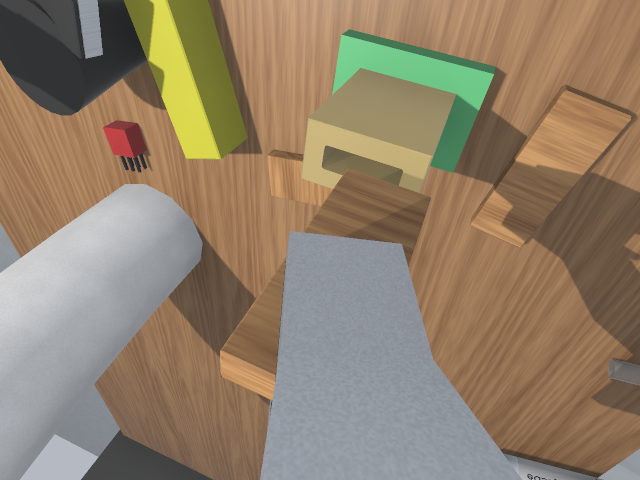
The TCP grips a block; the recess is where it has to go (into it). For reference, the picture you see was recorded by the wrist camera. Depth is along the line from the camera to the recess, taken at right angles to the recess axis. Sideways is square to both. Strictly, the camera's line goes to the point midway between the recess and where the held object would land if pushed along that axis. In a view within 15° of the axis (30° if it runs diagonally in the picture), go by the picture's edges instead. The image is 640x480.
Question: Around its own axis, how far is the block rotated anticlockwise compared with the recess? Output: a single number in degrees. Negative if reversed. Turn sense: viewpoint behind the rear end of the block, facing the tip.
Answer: -1.4
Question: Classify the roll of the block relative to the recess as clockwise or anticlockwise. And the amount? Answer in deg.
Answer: 1.4° clockwise
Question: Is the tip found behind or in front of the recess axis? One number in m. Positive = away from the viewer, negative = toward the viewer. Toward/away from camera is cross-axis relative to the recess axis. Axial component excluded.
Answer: -0.0040
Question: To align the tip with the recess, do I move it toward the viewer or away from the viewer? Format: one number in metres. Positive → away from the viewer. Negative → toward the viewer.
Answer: 0.0040
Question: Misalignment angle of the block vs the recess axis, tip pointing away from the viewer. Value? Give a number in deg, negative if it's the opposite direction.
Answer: 0.2
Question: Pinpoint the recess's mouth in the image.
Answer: (360, 168)
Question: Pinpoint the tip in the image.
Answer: (385, 192)
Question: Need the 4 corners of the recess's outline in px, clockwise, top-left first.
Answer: (324, 144), (403, 169), (396, 192), (321, 168)
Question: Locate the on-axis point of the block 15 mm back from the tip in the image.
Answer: (371, 221)
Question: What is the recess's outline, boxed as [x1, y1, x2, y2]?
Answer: [321, 144, 403, 192]
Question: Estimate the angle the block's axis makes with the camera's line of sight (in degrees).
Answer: 33.3
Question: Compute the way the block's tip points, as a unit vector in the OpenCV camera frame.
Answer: [0.37, -0.59, 0.72]
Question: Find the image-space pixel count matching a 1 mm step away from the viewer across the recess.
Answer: 2.8
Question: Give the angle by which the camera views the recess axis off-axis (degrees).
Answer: 32.4
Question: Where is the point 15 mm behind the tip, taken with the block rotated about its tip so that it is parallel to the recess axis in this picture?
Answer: (371, 221)
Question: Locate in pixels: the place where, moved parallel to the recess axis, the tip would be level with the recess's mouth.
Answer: (394, 174)
